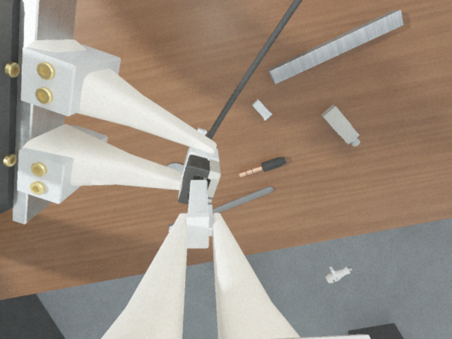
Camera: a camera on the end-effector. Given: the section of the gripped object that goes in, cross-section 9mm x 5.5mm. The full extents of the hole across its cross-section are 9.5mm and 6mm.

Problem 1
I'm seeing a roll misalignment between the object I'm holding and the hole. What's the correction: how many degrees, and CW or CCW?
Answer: 16.0° CW
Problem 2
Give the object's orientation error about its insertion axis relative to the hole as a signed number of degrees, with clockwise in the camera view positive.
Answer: -16.0°
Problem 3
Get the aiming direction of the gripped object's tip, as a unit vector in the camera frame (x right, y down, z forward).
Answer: [-0.06, -0.45, 0.89]
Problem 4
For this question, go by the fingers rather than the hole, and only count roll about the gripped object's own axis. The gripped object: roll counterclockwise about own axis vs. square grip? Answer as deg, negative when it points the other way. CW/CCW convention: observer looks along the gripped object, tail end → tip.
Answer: 0.0
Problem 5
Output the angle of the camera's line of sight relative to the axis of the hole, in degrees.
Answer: 30.2
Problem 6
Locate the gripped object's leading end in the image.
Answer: (198, 191)
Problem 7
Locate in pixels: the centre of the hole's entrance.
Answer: (199, 188)
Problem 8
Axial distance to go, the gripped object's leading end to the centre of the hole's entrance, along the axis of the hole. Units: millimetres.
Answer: 1.7 mm
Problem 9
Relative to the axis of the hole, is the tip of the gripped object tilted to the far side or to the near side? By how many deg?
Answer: 0.1° to the far side
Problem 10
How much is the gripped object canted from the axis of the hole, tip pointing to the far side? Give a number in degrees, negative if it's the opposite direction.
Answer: 0.1
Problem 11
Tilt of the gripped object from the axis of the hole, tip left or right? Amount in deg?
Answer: 0.4° right
